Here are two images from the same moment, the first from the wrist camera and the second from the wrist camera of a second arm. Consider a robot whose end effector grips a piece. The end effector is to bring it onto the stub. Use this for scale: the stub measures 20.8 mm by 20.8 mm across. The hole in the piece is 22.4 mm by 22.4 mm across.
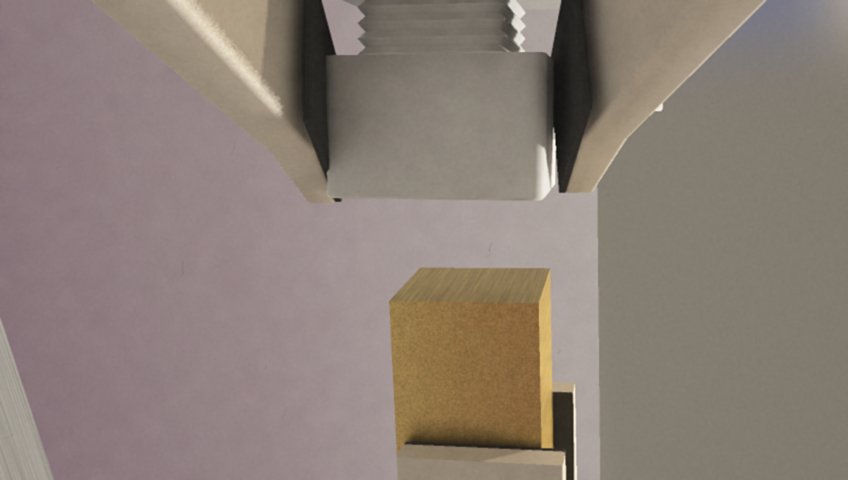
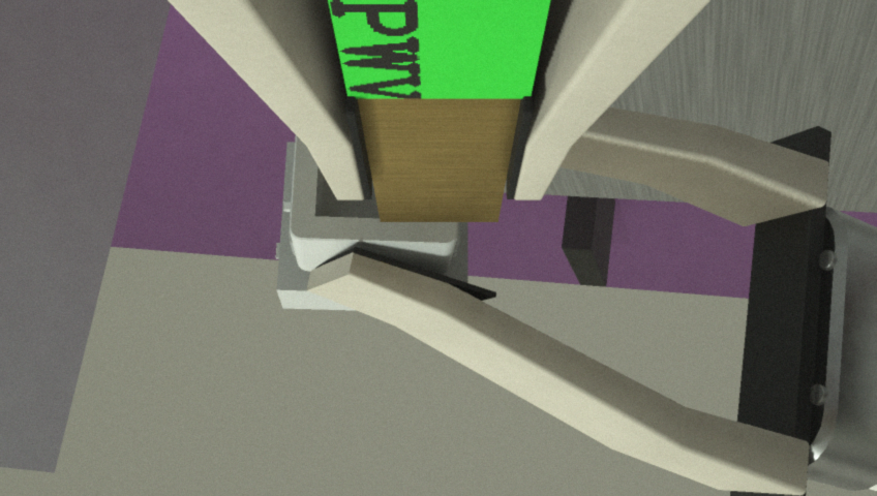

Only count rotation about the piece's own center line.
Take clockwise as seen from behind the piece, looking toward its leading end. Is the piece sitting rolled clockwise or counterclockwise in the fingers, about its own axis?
Clockwise
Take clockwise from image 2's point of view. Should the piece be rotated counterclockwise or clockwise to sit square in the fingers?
Clockwise
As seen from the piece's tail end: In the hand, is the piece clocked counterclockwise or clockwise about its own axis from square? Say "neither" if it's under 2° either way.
Clockwise
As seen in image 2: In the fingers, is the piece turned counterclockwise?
Yes
